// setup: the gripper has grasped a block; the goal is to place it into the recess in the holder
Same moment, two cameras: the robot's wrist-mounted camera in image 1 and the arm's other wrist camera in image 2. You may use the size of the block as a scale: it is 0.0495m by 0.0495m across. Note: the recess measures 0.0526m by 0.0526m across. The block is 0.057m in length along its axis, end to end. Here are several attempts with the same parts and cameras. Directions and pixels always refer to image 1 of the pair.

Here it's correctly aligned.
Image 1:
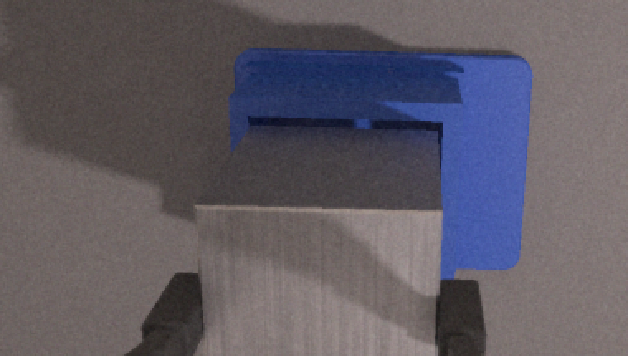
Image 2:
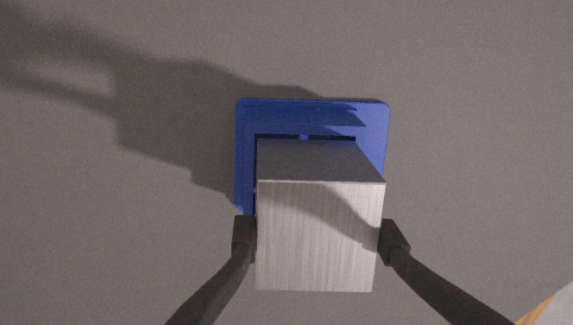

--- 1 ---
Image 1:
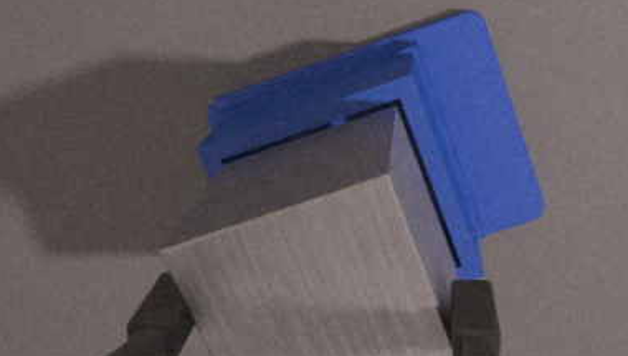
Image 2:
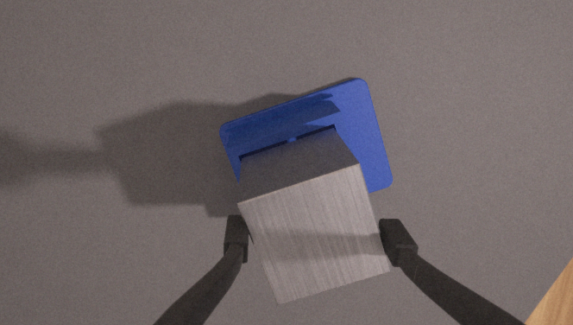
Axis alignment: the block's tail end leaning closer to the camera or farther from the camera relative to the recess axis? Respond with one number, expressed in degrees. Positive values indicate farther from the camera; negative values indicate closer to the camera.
-1
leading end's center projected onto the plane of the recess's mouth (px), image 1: [343, 211]
